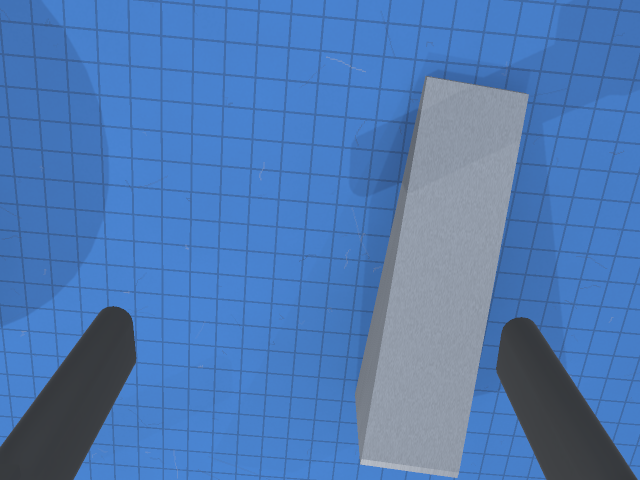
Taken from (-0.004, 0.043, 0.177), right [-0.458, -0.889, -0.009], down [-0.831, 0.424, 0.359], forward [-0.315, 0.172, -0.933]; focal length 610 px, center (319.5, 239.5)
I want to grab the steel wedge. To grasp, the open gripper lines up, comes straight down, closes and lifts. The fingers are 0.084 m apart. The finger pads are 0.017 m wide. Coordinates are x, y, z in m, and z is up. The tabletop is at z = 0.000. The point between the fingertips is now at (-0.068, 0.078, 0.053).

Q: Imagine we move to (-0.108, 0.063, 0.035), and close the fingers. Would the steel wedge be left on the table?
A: Yes.

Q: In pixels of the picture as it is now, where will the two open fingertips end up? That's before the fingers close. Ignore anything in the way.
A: (278, 396) and (582, 404)
